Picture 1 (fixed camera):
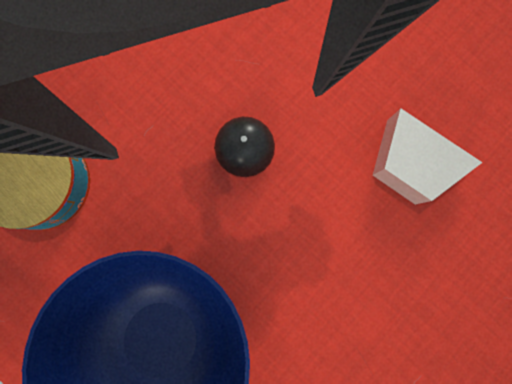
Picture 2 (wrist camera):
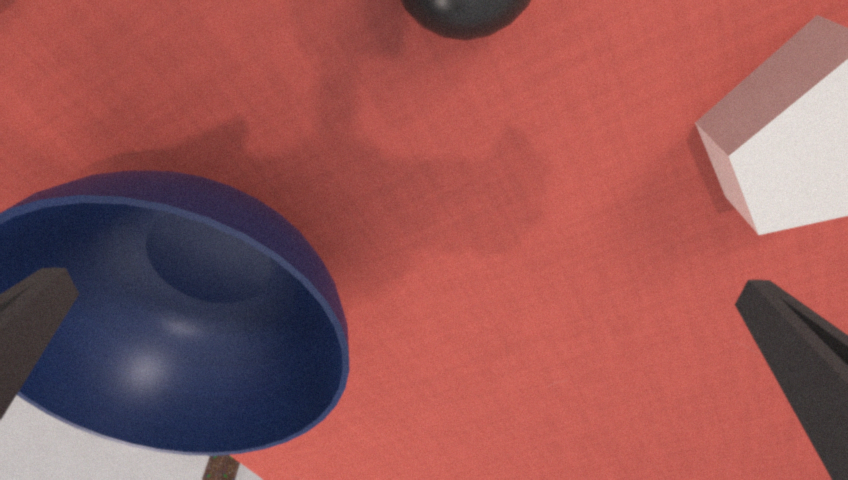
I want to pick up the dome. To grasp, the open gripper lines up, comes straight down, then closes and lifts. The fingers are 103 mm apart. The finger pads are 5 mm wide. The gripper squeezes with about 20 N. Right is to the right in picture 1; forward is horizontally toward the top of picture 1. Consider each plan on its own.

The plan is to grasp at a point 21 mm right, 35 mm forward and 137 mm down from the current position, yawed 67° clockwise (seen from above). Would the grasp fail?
Yes

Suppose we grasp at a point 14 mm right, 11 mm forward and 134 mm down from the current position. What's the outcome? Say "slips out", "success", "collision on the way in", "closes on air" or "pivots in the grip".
slips out

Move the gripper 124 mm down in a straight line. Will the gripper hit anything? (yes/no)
no

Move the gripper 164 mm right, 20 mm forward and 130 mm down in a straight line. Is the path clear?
Yes
